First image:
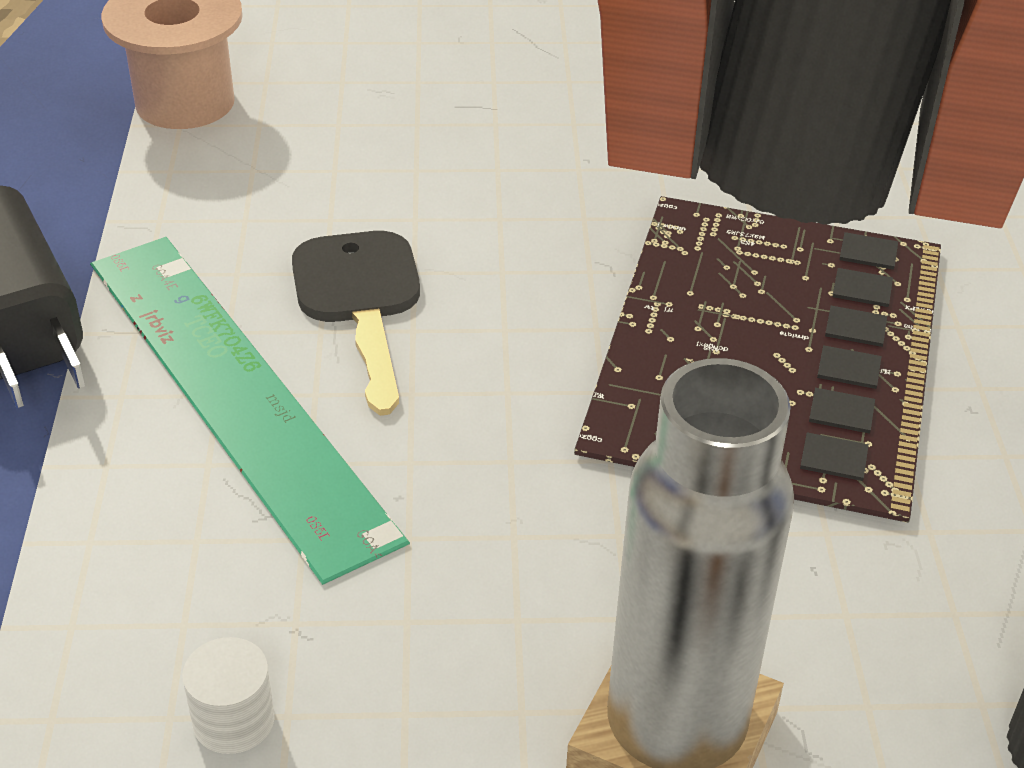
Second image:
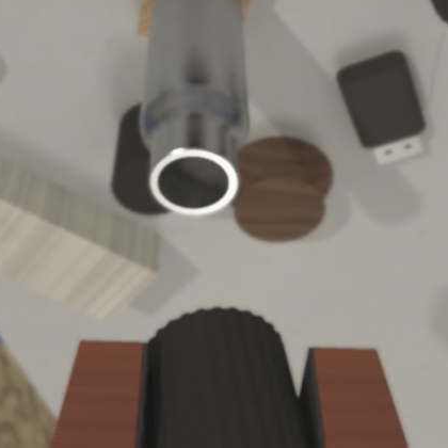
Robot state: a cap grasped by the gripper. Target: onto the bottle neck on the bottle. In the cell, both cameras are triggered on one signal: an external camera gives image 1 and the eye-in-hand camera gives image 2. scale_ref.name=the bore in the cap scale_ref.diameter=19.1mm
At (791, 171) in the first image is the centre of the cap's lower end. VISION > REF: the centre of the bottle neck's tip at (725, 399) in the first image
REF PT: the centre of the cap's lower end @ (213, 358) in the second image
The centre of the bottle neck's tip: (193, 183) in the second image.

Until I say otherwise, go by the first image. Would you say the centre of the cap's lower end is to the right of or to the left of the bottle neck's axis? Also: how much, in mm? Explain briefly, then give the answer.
Leading end at (791, 171), bottle neck at (725, 399)
Gap along the axis ≈ 39.9 mm
Pushed straight on, it lands at (750, 413)
Its miss has a component of 27.1 px right
Scale that way ≈ 7.4 px/mm
Offset = 27.1 / 7.4 = 3.7 mm
Answer: Right, 3.7 mm
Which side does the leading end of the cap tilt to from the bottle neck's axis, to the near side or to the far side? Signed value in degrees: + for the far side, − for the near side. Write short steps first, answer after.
Leading end at (791, 171)
20 mm back along its center line: (839, 15)
If it were straight, that would be at (817, 21)
The difference has a component of 11.1 px to the far side
At about 4.54 px/mm, that's 11.1 / 4.54 = 2.4 mm
Its rear end leans asin(2.4 / 20) = 7° that way, so its leading end points to the near side
Answer: -7
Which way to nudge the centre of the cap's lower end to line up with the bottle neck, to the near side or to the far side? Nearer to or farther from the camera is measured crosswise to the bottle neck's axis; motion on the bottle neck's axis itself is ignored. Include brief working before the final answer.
The first image: leading end at (791, 171), bottle neck at (725, 399)
The second image: leading end at (213, 358), bottle neck at (193, 183)
Let g be the gap along the axis, d the offset away from the first image's camera, and s the offset to the right in the first image
s ≈ 3.7 mm
In the first image it looks 27.9 mm out along the axis: 0.73 g + 0.68 d - 0.01 s = 27.9
In the second image it looks 28.2 mm out along the axis: 0.67 g - 0.74 d - 0.02 s = 28.2
Solving: g = 40.1 mm, d = -1.9 mm
Answer: Far side
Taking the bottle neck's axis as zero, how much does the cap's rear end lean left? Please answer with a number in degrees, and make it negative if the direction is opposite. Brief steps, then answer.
Leading end at (791, 171)
20 mm back along its center line: (839, 15)
If it were straight, that would be at (817, 21)
The difference has a component of 21.0 px right
At about 9.17 px/mm, that's 21.0 / 9.17 = 2.3 mm
Its rear end leans asin(2.3 / 20) = 7° that way, so its leading end points left
Answer: -7
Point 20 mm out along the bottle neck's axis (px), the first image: (742, 286)
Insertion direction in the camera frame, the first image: [-0.02, 0.73, 0.68]
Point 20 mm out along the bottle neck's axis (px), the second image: (192, 258)
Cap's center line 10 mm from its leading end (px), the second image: (221, 409)
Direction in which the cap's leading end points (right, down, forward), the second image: [-0.09, -0.55, 0.83]
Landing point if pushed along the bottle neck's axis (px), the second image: (211, 190)
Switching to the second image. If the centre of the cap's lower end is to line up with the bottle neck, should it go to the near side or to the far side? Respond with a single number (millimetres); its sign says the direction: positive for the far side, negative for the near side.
-1.8
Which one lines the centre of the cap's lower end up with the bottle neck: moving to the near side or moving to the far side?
Near side
